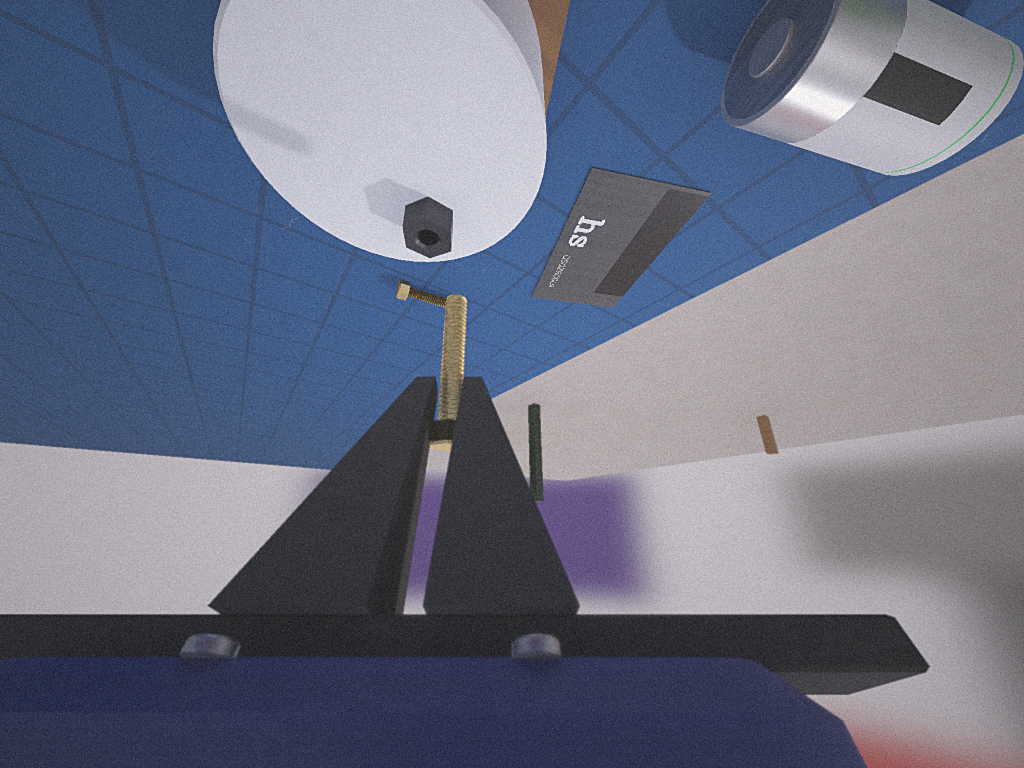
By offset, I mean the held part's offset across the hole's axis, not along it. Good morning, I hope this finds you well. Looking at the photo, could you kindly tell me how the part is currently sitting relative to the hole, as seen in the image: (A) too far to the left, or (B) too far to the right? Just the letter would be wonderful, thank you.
B

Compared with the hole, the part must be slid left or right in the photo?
Left

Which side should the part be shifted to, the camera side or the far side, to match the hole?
The far side, 3.4 mm.

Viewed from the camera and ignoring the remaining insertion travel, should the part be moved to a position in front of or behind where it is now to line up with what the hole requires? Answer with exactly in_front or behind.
behind
